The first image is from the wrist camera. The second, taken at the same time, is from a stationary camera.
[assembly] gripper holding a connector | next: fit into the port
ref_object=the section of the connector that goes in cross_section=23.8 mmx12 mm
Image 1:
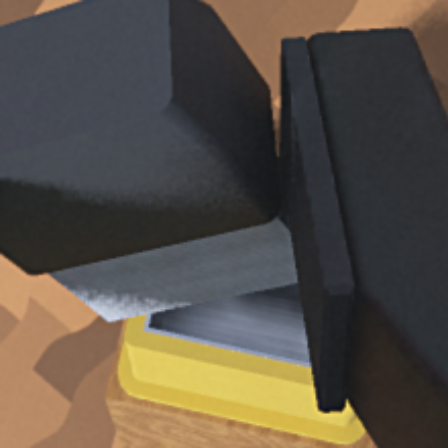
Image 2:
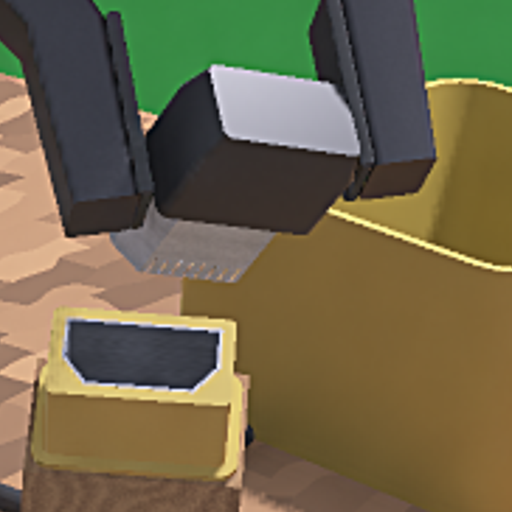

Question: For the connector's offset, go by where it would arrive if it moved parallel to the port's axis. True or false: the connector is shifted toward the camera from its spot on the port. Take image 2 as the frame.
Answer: False
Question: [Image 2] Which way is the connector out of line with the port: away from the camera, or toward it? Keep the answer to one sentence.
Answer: It is out of line away from the camera.
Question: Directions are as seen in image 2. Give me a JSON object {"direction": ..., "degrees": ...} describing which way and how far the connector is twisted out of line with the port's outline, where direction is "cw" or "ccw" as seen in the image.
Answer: {"direction": "ccw", "degrees": 16}
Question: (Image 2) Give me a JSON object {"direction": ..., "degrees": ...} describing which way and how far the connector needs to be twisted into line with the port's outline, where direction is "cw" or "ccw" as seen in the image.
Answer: {"direction": "cw", "degrees": 16}
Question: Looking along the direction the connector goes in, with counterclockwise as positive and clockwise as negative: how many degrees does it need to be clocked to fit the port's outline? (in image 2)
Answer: -16°
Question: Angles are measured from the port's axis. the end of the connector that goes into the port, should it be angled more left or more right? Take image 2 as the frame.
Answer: right
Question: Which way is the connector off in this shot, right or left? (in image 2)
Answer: It's off to the right.
